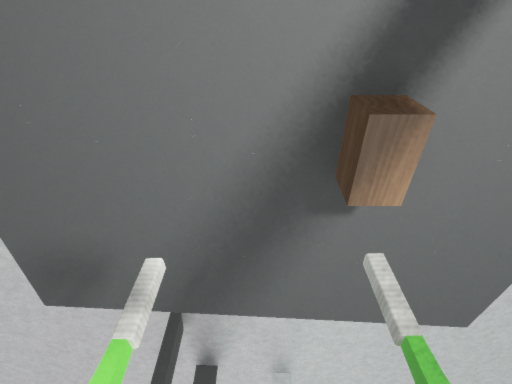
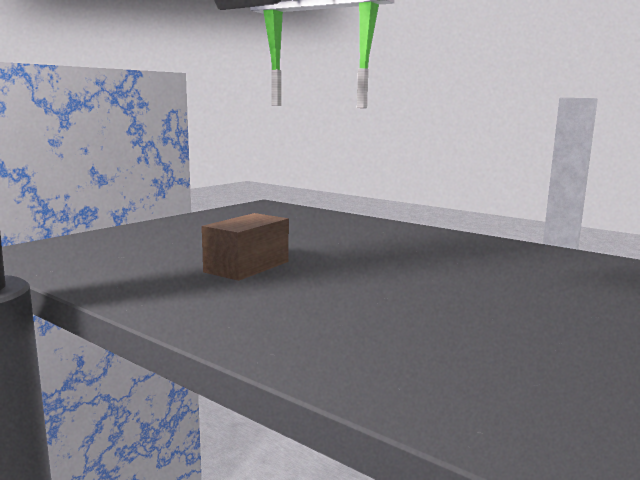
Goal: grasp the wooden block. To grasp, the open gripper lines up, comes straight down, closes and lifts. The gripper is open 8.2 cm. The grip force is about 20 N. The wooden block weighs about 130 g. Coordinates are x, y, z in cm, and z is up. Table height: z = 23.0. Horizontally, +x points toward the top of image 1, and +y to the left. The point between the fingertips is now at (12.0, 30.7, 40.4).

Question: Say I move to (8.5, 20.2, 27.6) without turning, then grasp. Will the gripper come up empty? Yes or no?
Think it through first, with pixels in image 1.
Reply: Open fingertips: (334, 174) and (429, 171)
Their height above the table: 4.6 cm
Way in: clear.
The fingers overlap it by 0.4 cm from their tips.
Width at the pads: 4.9 cm
Once gripped, the pads press on it head-on.
Weight: about 130 g
Center of mass: (376, 151), 1.1 cm horizontally from the middle of where it's gripped
The pads can hold that.
Answer: No

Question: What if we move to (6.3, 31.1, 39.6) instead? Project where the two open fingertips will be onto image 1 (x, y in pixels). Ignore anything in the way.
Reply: (183, 317) and (329, 315)

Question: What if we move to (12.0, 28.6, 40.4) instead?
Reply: (217, 262) and (416, 257)

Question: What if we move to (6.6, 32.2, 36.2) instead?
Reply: (176, 265) and (300, 263)

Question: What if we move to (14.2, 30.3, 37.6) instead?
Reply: (182, 181) and (364, 176)

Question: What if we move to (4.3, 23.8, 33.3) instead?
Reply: (295, 256) and (399, 254)

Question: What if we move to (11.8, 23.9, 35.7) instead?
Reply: (310, 200) and (458, 196)

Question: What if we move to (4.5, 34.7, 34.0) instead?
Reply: (155, 261) and (261, 258)

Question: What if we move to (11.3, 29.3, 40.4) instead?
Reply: (201, 274) and (394, 270)
